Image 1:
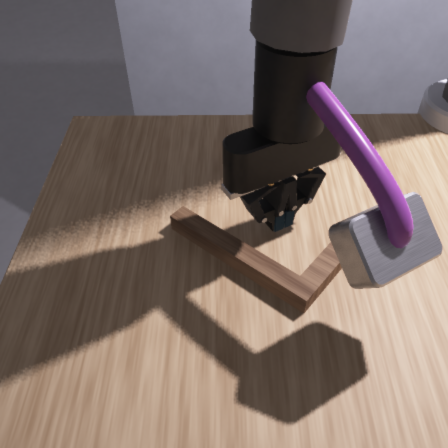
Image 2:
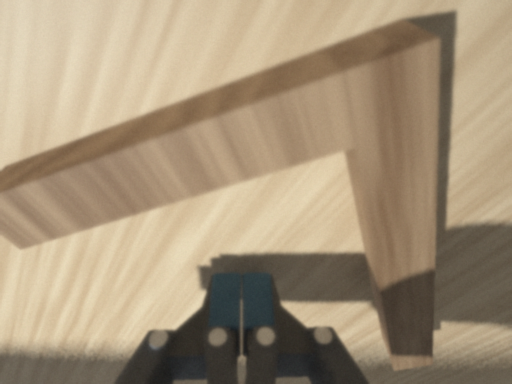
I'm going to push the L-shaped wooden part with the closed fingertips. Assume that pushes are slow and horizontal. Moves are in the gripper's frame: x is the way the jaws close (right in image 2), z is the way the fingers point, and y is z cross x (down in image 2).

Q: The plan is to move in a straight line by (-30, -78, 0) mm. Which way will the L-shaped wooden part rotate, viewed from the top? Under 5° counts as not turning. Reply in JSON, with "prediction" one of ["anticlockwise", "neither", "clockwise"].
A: {"prediction": "clockwise"}

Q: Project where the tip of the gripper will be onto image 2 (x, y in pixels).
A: (66, 28)

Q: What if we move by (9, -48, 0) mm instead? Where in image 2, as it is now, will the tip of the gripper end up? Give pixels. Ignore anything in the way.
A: (279, 171)
